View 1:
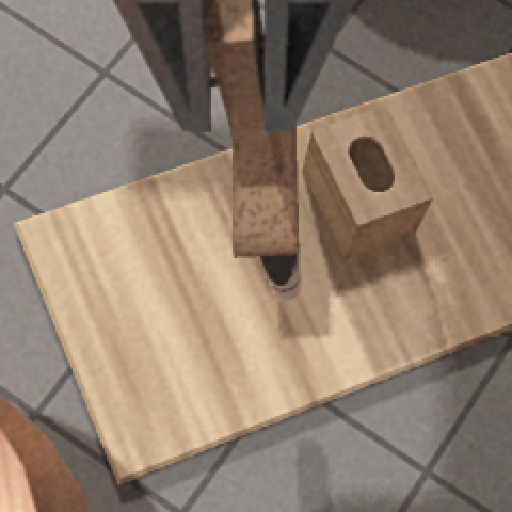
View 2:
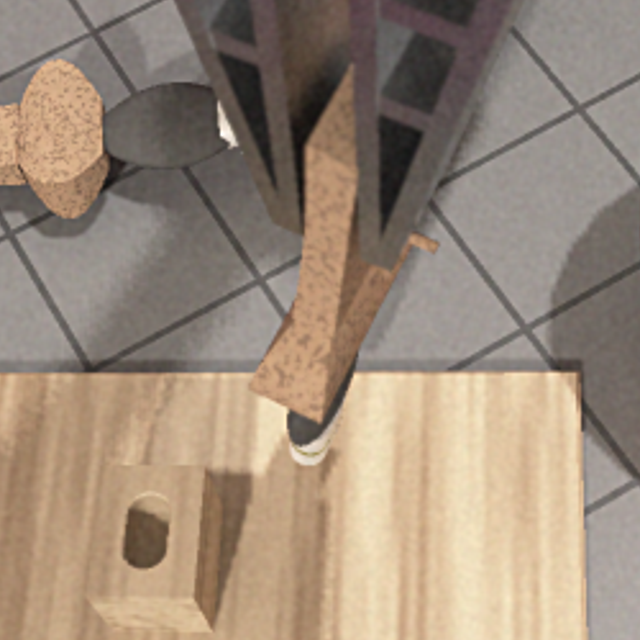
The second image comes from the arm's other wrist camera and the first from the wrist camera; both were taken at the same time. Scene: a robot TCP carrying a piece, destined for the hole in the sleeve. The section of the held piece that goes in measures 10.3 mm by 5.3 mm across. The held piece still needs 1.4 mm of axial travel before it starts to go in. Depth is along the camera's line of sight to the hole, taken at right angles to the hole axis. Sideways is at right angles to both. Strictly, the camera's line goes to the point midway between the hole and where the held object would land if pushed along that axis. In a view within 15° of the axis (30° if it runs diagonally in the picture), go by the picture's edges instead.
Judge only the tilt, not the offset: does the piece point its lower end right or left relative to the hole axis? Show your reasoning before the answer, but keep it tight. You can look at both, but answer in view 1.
Lower end at [286, 273]
50 mm back along its center line: [253, 115]
If it were straight, that would be at [326, 116]
The difference has a component of 69.7 px left
At about 7.88 px/mm, that's 69.7 / 7.88 = 8.8 mm
Its back end leans asin(8.8 / 50) = 10° that way, so its lower end points right
So: right
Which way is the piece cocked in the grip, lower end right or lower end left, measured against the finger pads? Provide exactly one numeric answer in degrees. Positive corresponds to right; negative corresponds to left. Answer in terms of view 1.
6
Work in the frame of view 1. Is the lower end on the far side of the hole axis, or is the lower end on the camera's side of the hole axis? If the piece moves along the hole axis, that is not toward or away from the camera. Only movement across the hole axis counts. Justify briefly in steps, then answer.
View 1: lower end at [286, 273], hole at [372, 164]
View 2: lower end at [315, 434], hole at [146, 530]
Let g be the gap along the axis, d the offset away from view 1's camera, and s the offset to the right in view 1
s ≈ -8.6 mm
In view 1 it looks -21.9 mm out along the axis: 0.51 g + 0.86 d + 0.04 s = -21.9
In view 2 it looks -0.1 mm out along the axis: 0.45 g - 0.25 d + 0.85 s = -0.1
Solving: g = 1.6 mm, d = -26.0 mm
So: camera's side
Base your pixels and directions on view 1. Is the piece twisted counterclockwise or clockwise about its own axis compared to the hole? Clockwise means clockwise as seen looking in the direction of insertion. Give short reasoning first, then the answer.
Across its lower end, its midline runs from [271, 274] to [300, 272]
Matched to the hole, that would run from [272, 279] to [299, 267]
So it's rolled about 22° clockwise
So: clockwise
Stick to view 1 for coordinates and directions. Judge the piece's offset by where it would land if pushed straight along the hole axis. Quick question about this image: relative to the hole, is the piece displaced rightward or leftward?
It's displaced leftward.
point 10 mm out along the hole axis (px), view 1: [382, 135]
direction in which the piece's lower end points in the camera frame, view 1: [0.11, 0.28, 0.95]
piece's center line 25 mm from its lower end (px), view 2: [326, 356]
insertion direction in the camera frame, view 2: [0.06, 0.36, 0.93]
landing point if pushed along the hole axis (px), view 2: [316, 439]
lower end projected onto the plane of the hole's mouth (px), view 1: [285, 276]
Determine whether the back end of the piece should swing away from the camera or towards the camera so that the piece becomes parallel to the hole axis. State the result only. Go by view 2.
away
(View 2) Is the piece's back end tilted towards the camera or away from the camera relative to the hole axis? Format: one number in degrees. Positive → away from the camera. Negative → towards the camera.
-8
